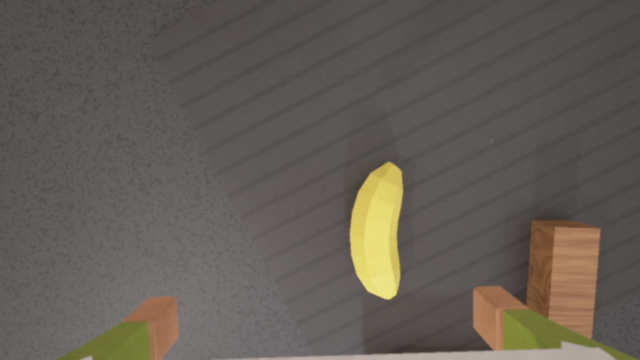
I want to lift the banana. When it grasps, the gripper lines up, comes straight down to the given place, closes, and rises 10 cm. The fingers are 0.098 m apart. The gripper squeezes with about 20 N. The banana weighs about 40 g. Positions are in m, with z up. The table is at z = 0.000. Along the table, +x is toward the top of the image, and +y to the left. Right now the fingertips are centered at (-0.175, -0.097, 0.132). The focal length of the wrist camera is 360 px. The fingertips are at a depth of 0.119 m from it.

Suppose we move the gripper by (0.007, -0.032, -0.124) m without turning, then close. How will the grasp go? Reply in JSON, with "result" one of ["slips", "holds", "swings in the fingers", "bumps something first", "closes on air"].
{"result": "holds"}

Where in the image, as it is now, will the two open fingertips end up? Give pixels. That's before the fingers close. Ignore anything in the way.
(298, 223) and (443, 218)

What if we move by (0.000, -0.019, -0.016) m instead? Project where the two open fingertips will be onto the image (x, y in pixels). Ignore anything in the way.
(246, 297) and (506, 289)
